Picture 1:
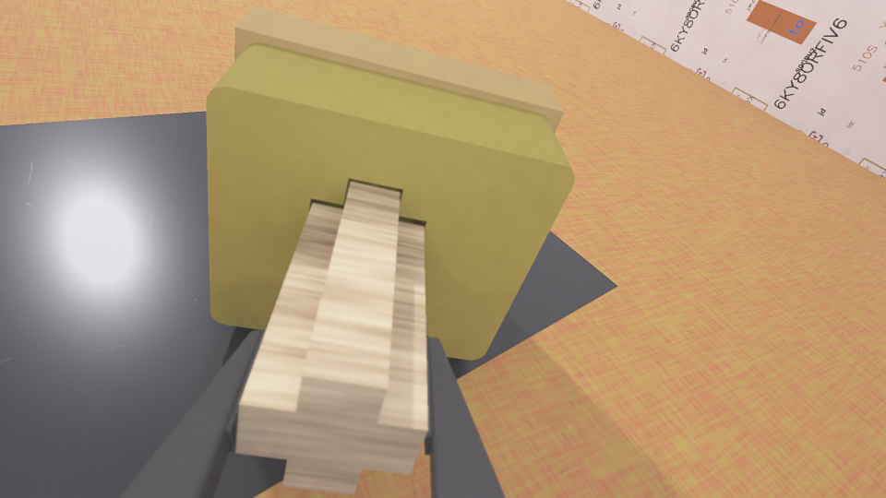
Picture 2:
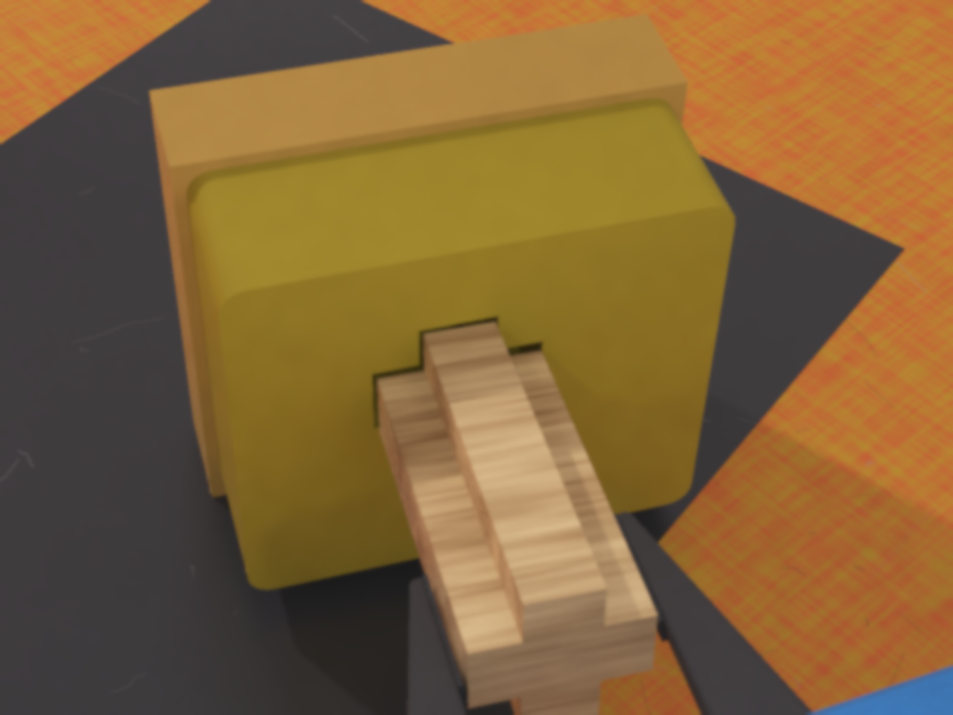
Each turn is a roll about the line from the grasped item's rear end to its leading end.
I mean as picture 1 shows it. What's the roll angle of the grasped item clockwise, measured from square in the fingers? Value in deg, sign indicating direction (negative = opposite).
10.0
